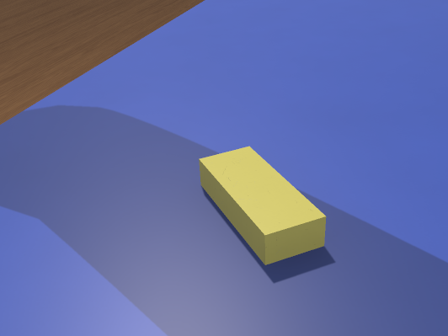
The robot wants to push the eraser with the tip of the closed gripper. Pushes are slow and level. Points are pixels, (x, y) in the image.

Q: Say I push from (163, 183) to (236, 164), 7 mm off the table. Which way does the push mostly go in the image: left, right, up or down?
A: right

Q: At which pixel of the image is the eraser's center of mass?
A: (256, 198)

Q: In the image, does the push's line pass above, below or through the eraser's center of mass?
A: Above it

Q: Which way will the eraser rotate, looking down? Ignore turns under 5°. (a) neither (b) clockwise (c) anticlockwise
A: b
